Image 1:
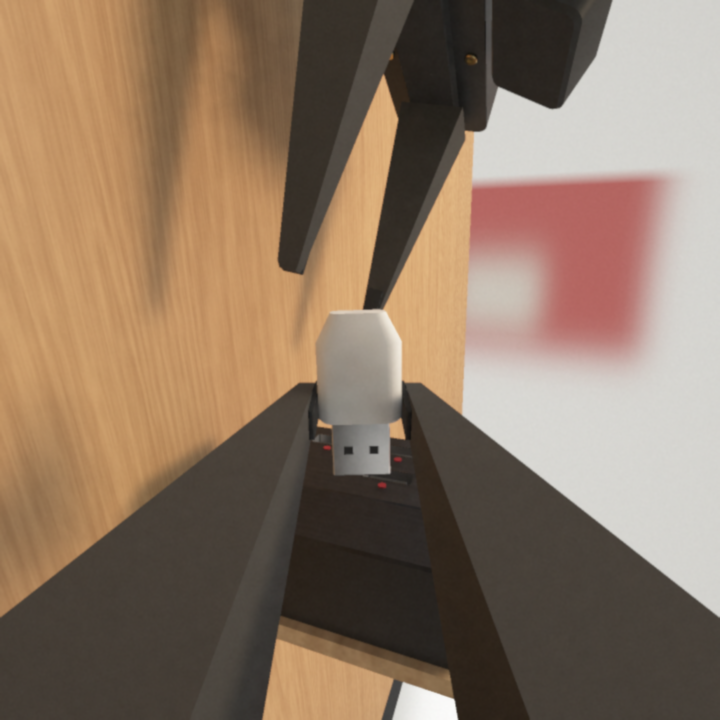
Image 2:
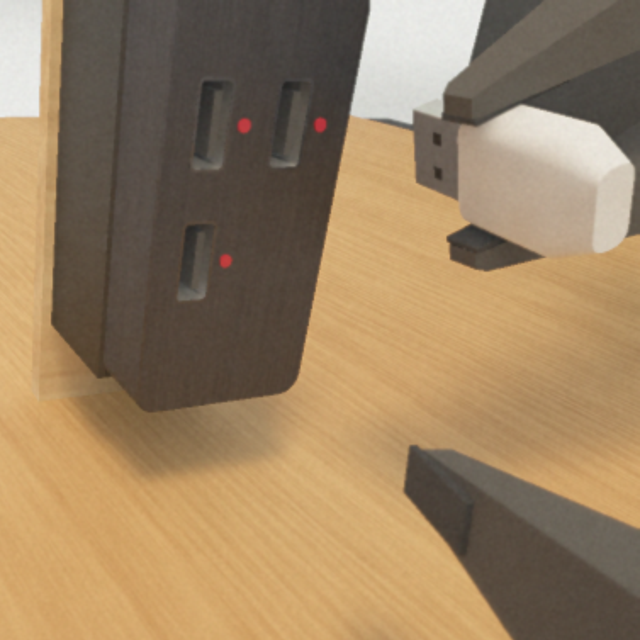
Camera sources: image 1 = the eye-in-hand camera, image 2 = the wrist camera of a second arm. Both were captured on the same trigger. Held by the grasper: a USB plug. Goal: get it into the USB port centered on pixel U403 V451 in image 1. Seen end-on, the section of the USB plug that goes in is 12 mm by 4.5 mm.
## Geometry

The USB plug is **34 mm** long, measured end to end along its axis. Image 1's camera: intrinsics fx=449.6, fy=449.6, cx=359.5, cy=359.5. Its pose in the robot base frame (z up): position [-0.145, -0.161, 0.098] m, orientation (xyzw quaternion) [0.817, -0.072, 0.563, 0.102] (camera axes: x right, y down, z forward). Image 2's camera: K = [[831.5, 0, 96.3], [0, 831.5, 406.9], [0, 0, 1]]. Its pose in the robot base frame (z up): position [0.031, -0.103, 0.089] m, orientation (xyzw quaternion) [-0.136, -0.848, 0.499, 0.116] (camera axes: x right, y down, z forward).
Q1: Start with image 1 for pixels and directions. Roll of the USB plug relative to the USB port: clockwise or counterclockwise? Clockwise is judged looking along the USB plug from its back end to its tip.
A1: Counterclockwise
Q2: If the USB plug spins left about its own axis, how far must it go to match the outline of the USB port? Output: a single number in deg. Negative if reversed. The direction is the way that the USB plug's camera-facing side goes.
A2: 20.8
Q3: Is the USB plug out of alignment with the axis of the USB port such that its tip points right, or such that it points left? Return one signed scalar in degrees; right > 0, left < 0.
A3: 0.9
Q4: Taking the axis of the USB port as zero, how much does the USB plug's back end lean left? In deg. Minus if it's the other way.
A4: 0.9
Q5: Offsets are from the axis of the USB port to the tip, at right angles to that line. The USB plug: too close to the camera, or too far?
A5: Too close
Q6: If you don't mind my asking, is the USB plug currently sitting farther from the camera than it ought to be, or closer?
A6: closer
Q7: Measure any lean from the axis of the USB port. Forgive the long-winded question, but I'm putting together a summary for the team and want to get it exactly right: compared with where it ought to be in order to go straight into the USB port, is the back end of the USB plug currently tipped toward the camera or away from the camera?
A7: Away
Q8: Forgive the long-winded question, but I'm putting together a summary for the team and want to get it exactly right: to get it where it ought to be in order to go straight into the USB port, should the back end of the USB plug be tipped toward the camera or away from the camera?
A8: Toward
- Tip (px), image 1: [361, 470]
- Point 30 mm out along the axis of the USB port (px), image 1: [404, 349]
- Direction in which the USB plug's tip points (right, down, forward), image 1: [0.03, 0.97, 0.23]
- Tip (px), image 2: [425, 141]
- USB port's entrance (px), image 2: [212, 125]
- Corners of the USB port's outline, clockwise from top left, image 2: [202, 80], [233, 80], [221, 168], [191, 169]
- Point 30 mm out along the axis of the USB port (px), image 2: [333, 173]
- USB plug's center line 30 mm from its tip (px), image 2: [584, 198]
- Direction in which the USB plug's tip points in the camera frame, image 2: [-0.34, -0.49, 0.80]
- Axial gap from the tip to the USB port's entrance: 10.7 mm
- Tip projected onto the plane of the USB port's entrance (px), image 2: [380, 128]
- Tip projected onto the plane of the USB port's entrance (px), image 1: [362, 513]
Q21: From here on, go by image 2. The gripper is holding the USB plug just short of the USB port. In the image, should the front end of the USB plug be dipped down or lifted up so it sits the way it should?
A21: down
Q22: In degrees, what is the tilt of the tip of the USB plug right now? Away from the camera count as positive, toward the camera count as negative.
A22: +1.7°
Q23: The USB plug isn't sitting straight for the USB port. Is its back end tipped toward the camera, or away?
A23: Toward
